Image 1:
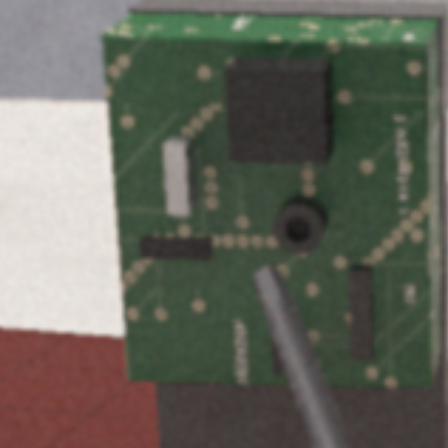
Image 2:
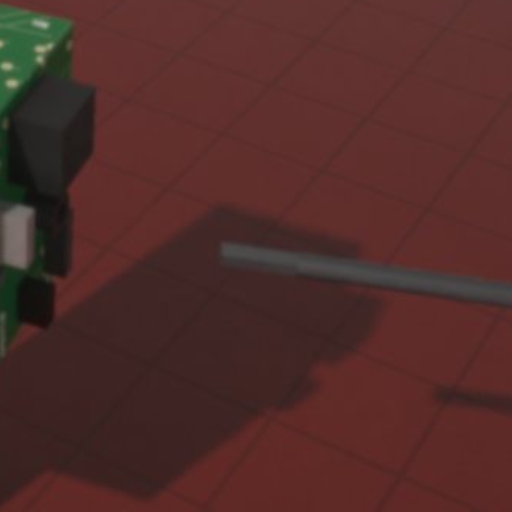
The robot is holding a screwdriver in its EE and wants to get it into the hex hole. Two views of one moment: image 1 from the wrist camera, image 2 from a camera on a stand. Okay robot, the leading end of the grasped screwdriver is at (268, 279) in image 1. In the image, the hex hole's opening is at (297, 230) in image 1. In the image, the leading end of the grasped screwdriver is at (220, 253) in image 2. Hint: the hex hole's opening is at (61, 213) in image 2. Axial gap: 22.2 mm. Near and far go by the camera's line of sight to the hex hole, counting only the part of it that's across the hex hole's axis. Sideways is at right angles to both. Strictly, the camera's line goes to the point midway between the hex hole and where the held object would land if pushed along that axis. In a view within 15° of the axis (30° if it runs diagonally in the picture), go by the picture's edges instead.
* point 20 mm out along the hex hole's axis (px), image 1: (270, 278)
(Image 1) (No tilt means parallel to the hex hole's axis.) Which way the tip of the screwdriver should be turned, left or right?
It should be turned to the right.
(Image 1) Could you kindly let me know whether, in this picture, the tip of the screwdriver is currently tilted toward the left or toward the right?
The tip is tilted toward the left.
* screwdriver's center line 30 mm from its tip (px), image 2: (450, 286)
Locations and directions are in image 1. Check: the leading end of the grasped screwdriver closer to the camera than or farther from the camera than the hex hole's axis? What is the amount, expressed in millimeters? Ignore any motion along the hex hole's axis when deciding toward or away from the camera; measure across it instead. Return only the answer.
0 mm
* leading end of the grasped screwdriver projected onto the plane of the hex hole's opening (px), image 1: (298, 225)
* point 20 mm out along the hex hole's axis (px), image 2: (203, 252)
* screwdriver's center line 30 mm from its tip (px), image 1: (311, 392)
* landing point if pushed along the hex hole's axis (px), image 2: (61, 210)
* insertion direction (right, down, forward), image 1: [0.00, -0.40, 0.92]
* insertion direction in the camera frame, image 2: [-0.93, -0.22, 0.29]
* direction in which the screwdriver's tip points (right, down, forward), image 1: [-0.28, -0.45, 0.85]
